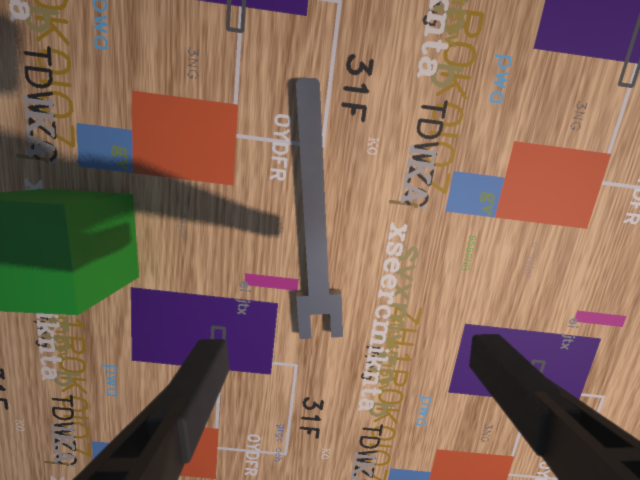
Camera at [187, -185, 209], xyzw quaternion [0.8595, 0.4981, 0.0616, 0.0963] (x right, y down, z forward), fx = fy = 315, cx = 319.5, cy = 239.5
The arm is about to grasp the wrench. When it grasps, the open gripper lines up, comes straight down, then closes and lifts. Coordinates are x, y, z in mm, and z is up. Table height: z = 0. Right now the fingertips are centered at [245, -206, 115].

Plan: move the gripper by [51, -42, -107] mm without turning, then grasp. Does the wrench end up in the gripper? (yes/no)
no
